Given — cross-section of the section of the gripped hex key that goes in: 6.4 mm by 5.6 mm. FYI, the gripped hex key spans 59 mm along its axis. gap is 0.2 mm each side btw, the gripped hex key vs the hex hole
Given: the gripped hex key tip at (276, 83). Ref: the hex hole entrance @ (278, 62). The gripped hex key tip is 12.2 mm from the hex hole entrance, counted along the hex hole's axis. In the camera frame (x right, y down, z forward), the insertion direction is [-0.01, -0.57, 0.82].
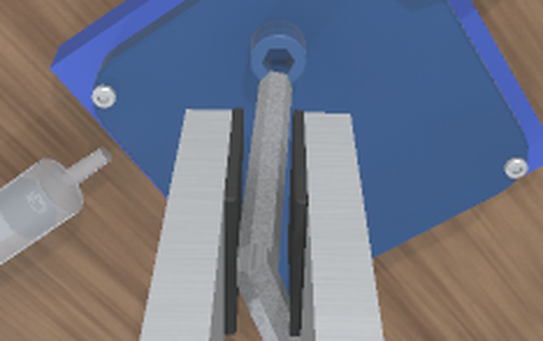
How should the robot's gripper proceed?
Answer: Swing the gripped hex key's back end 4 degrees right and 2 degrees closer to the camera, pivoting on its tip. Roll it 15 degrees counterclockwise, as seen from its back end. Shift the gripped hex key 0.7 mm right and 1.2 mm farther from the camera. Then guide it straight in.

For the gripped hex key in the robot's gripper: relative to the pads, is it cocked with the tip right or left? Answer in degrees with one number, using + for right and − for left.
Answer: 3

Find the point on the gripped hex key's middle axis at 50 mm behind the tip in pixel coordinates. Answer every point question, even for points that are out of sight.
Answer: (258, 247)

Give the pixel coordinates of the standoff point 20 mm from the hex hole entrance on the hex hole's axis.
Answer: (280, 108)

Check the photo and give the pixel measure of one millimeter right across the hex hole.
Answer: 4.8

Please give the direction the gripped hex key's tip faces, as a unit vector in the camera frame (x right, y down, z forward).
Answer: [0.06, -0.60, 0.80]

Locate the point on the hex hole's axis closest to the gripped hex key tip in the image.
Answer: (279, 89)

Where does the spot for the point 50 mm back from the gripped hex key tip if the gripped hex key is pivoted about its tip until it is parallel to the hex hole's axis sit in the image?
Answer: (281, 237)

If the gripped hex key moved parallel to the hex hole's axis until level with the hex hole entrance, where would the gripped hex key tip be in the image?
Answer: (275, 57)
